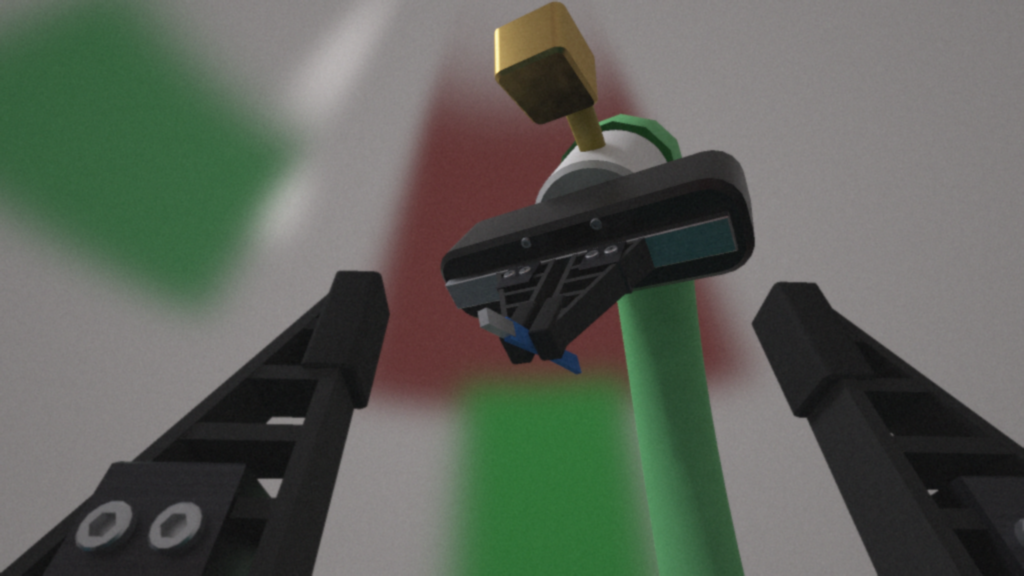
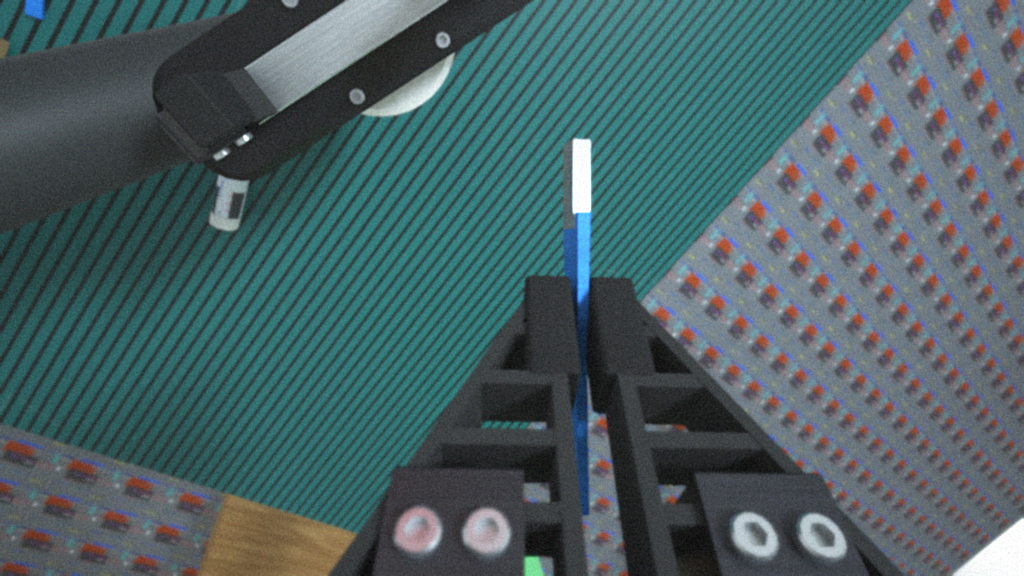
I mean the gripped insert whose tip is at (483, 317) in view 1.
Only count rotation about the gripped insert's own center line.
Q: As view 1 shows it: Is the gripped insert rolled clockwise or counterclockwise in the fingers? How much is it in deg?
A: counterclockwise, 13°
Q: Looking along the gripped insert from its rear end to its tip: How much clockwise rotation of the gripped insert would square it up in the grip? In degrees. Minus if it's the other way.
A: -13
